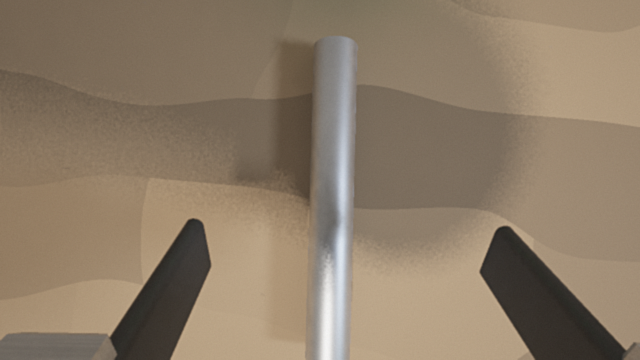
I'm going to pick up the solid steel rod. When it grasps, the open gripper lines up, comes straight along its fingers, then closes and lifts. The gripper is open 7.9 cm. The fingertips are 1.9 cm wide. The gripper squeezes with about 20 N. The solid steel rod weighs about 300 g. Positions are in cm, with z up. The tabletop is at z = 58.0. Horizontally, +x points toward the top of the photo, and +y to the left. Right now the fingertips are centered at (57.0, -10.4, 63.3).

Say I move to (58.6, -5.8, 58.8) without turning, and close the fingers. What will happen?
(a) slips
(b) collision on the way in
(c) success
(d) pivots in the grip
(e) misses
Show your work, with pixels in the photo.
Open fingertips: (141, 187) and (321, 191)
Their height above the table: 0.8 cm
Way in: a finger hits the solid steel rod at (328, 229).
Answer: b

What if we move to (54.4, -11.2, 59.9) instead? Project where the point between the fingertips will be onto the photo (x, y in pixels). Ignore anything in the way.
(358, 294)

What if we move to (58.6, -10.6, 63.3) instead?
(355, 190)
